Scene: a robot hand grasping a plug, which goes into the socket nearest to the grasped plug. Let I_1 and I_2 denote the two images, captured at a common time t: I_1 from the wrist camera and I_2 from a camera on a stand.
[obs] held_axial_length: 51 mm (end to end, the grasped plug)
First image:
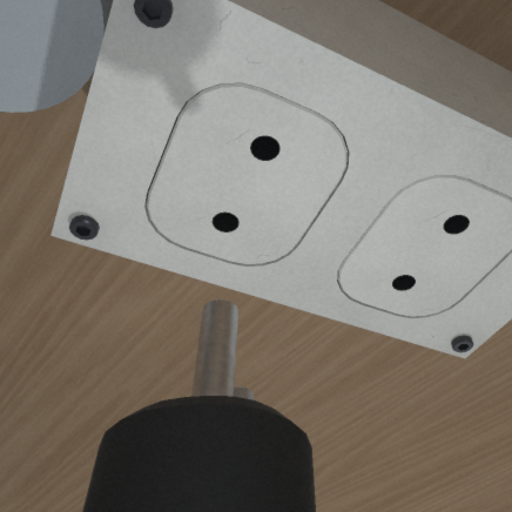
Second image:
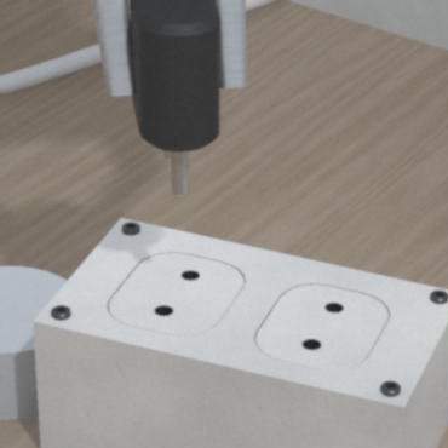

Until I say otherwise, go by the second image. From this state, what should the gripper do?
Twist the plug 29° clockwise, as seen from its back end. Then push it straight in.

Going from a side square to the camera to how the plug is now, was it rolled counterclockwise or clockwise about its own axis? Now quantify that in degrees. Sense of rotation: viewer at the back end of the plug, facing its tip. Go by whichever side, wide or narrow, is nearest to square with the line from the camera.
Counterclockwise, 7°

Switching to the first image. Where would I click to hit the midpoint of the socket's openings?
(244, 187)

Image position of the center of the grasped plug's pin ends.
(231, 354)

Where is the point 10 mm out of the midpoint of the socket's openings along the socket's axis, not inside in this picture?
(241, 222)

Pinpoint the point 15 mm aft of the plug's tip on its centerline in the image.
(223, 465)

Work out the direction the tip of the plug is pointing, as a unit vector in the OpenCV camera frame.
[-0.04, -0.66, 0.75]

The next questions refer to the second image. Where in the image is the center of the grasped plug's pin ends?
(175, 174)

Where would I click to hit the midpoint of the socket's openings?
(177, 292)

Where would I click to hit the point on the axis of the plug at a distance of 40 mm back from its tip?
(174, 36)

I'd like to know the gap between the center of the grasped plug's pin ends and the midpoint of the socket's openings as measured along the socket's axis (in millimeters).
37.4 mm

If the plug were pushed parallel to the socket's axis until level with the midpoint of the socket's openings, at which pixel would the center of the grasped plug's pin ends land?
(176, 292)

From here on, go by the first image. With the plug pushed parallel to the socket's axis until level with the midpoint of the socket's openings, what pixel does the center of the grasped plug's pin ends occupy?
(243, 186)
